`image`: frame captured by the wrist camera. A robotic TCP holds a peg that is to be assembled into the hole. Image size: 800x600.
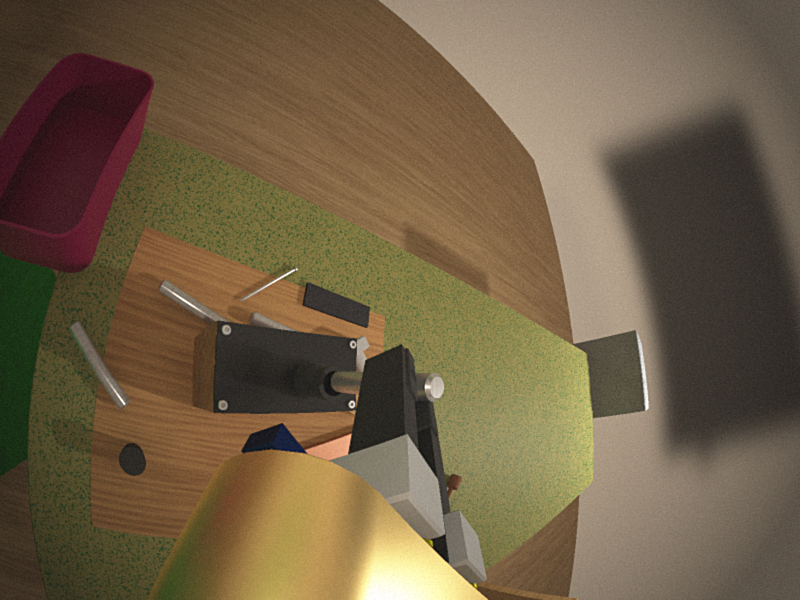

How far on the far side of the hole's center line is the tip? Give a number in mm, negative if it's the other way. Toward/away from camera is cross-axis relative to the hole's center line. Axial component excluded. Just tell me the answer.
-1

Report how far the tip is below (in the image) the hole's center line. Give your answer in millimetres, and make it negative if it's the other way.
-2

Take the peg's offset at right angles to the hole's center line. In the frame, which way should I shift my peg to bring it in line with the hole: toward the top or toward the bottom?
bottom

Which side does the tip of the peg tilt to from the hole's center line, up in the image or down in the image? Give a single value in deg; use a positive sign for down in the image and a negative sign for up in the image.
0.0
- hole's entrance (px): (334, 383)
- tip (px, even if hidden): (338, 381)
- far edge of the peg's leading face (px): (344, 382)
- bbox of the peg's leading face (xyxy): [331, 373, 344, 389]
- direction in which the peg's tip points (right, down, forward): [-0.71, 0.15, 0.69]
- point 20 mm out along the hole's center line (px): (352, 385)
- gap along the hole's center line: 5 mm
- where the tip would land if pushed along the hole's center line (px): (333, 381)
